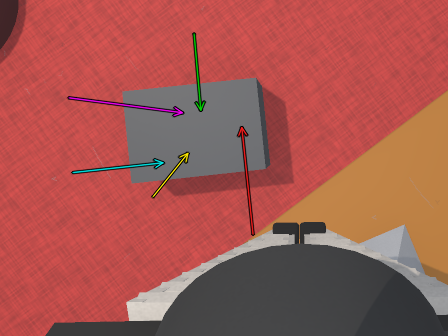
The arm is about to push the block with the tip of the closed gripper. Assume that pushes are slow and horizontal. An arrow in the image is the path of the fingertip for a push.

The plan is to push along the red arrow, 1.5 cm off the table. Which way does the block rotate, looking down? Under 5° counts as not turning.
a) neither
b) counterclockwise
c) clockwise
b
